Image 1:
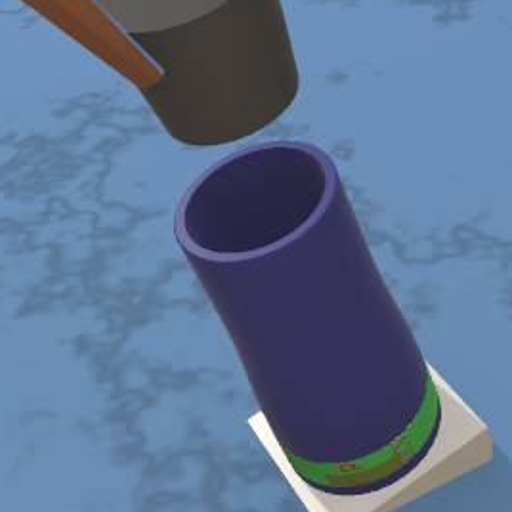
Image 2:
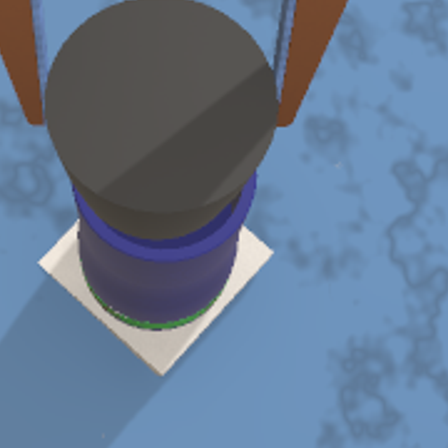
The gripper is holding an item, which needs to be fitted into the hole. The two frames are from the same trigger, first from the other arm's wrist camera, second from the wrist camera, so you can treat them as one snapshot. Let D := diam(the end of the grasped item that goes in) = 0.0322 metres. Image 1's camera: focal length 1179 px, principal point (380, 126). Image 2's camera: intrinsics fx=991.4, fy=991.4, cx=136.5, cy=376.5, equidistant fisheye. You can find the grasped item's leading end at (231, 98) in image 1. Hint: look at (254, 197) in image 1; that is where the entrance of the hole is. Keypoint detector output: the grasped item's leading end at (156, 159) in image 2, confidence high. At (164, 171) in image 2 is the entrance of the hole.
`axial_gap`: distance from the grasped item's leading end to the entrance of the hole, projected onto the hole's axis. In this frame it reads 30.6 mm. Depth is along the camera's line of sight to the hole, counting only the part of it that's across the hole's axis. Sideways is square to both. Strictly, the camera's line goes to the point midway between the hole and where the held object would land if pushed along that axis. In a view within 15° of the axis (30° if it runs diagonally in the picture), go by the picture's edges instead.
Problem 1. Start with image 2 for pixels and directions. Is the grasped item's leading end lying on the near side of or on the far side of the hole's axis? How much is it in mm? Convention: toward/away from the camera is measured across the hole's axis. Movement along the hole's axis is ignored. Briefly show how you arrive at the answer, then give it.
Image 2: leading end at (156, 159), hole at (164, 171)
Image 1: leading end at (231, 98), hole at (254, 197)
Let g be the gap along the axis, d the offset away from image 2's camera, and s the offset to the right in image 2
s ≈ -1.6 mm
In image 2 it looks 1.9 mm out along the axis: 0.3 g + 0.96 d + 0.01 s = 1.9
In image 1 it looks 20.2 mm out along the axis: 0.78 g + 0.42 d + 0.46 s = 20.2
Solving: g = 31.0 mm, d = -7.7 mm
=> 7.7 mm to the near side
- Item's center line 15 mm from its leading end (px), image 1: (204, 39)
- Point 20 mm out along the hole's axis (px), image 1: (222, 130)
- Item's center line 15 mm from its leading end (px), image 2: (158, 131)
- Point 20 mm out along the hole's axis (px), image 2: (166, 139)
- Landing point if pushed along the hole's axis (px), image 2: (153, 205)
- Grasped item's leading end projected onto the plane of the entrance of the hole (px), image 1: (280, 204)
